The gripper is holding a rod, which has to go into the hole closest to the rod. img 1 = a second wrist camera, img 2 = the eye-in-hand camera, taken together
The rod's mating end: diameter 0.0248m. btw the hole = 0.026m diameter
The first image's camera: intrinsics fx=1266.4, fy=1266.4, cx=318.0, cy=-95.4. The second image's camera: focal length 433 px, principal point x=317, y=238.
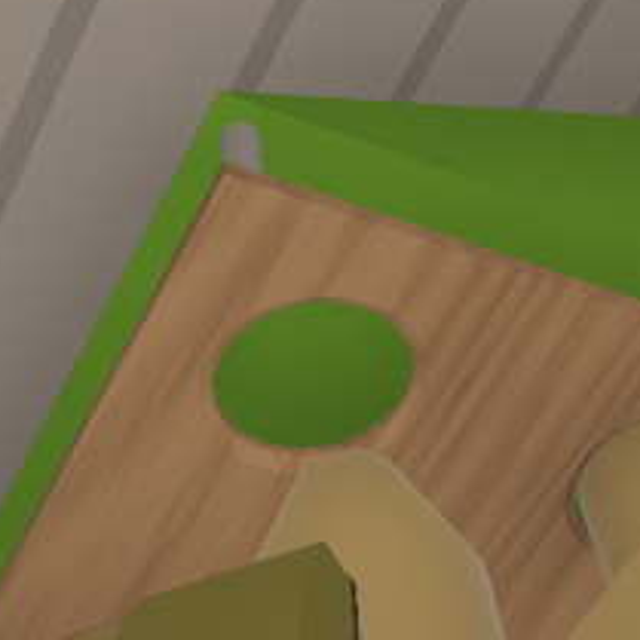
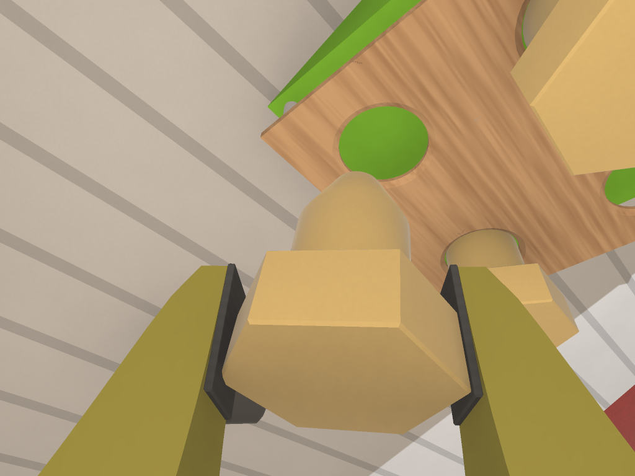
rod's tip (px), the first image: x=347, y=492
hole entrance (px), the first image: x=314, y=388
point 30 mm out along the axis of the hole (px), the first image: x=345, y=603
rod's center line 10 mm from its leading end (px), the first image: x=358, y=569
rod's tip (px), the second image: x=357, y=190
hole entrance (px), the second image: x=383, y=149
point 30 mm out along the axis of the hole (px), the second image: x=391, y=221
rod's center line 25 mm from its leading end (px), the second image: x=349, y=268
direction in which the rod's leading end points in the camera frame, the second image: [0.13, -0.71, 0.70]
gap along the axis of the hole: 24.2 mm
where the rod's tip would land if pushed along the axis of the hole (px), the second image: x=354, y=135
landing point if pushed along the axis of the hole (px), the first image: x=321, y=330
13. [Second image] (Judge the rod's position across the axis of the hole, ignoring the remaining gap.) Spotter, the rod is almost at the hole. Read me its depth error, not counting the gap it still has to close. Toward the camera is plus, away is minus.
+5.6 mm
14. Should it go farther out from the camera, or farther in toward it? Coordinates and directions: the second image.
Farther out from the camera, 5.6 mm.
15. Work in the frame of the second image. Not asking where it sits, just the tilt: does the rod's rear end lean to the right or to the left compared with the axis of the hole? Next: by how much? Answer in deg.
left, 5 degrees
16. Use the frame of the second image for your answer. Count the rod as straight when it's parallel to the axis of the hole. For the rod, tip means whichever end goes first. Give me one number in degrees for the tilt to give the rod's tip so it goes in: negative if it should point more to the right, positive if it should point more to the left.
+5°
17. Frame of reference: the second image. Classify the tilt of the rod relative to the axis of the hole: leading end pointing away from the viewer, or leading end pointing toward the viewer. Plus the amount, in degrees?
away, 1 degree
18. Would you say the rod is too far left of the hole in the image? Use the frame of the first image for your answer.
No
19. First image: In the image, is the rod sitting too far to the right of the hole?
Yes
